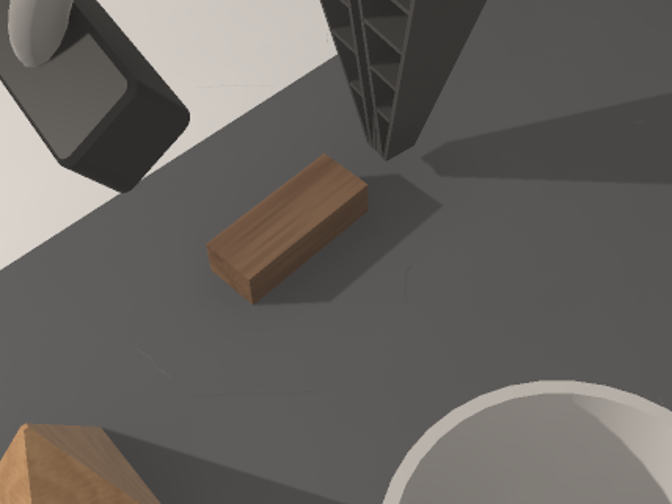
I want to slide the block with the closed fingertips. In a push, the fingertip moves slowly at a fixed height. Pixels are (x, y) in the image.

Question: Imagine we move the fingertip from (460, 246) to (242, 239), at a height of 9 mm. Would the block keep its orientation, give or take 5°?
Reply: No
